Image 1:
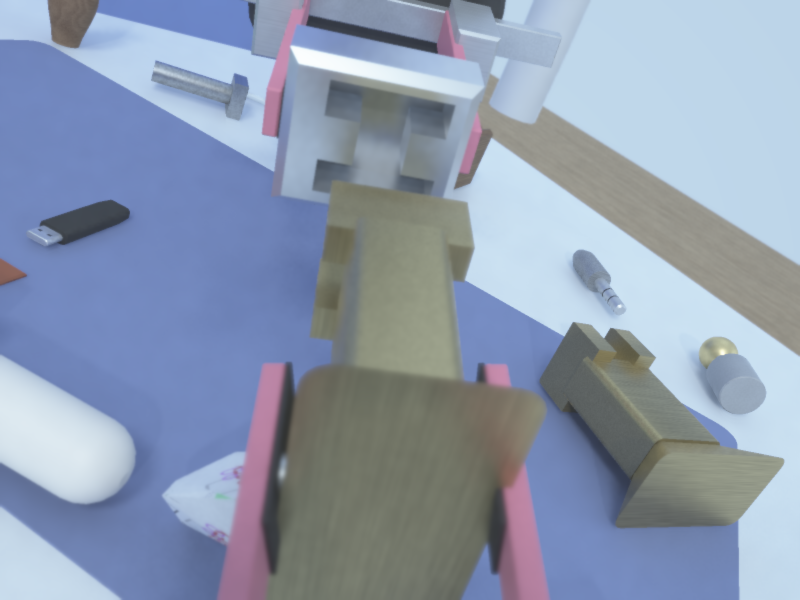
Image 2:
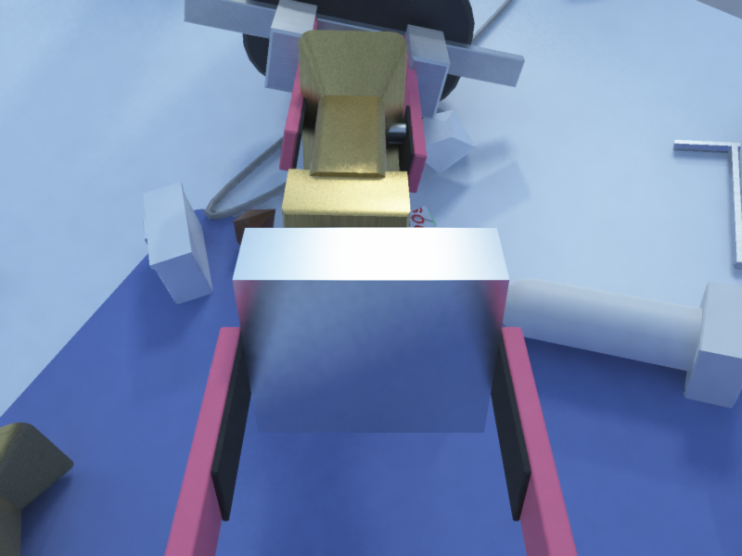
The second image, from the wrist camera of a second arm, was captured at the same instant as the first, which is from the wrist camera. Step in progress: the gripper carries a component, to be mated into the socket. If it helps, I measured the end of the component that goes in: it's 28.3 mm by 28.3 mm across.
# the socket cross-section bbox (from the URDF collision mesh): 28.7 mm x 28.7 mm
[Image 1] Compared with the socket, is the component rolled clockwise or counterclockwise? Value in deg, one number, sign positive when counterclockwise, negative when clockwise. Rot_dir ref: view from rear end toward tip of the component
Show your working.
Across its tip, its midline runs from (327, 234) to (448, 252)
Matched to the socket, that would run from (327, 232) to (447, 254)
So it's rolled about 1° counterclockwise
Final answer: 1
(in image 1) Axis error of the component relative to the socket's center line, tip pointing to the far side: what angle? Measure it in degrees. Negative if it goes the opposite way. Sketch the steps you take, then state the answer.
Tip at (388, 243)
50 mm back along its center line: (388, 413)
If it were straight, that would be at (388, 413)
The difference has a component of 0.0 px to the far side
At about 4.14 px/mm, that's 0.0 / 4.14 = 0.0 mm
Its rear end leans asin(0.0 / 50) = 0° that way
Final answer: 0
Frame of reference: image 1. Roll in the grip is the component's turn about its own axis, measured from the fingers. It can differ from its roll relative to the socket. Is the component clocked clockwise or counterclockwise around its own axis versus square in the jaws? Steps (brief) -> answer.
Across its tip, its midline runs from (327, 234) to (448, 252)
Square in the fingers, that would run from (326, 243) to (449, 244)
So it's rolled about 10° clockwise
Final answer: clockwise
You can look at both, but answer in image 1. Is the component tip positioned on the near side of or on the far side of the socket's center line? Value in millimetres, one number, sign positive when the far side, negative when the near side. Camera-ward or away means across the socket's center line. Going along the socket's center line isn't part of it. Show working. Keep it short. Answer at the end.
Image 1: tip at (388, 243), socket at (381, 149)
Image 2: tip at (345, 263), socket at (360, 299)
Let g be the gap along the axis, d the offset away from image 1's camera, and s the offset to the right in image 1
s ≈ 1.8 mm
In image 1 it looks 20.2 mm out along the axis: 0.45 g + 0.89 d - 0.01 s = 20.2
In image 2 it looks 8.3 mm out along the axis: 0.66 g - 0.74 d + 0.13 s = 8.3
Solving: g = 24.1 mm, d = 10.6 mm
Final answer: 10.6
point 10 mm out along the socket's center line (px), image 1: (380, 170)
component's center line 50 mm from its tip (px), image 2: (350, 156)
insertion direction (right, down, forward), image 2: [0.00, 0.63, -0.77]
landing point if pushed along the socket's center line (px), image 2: (342, 336)
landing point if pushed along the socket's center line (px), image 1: (388, 188)
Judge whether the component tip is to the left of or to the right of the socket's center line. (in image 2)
left
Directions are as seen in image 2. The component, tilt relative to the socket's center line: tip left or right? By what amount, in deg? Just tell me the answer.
0°
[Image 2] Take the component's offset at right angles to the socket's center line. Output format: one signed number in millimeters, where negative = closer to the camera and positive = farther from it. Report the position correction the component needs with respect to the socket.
-10.0
